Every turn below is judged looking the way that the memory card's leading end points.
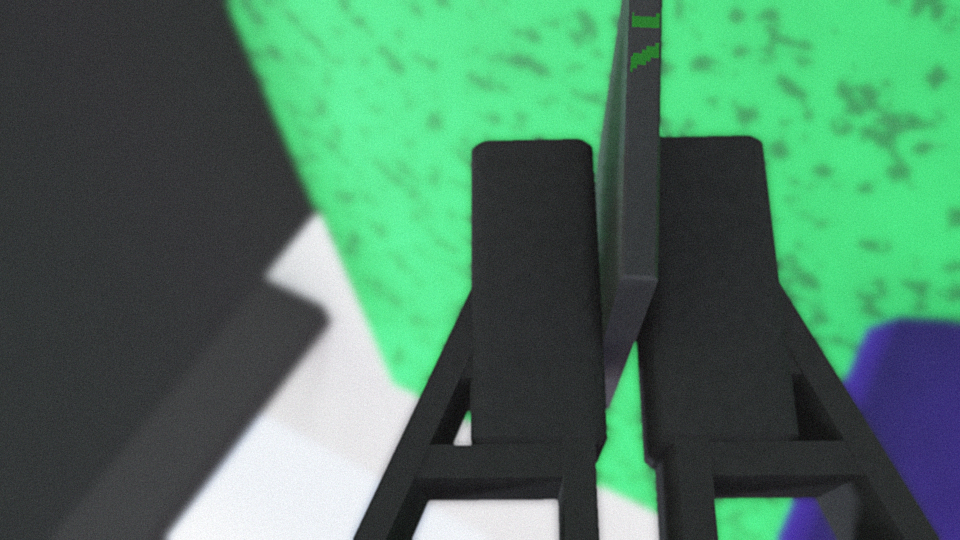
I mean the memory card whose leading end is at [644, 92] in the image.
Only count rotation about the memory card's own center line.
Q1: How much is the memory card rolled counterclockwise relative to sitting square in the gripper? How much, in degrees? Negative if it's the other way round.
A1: 5
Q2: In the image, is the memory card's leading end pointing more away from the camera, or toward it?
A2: toward
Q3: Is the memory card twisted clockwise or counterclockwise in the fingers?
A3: counterclockwise
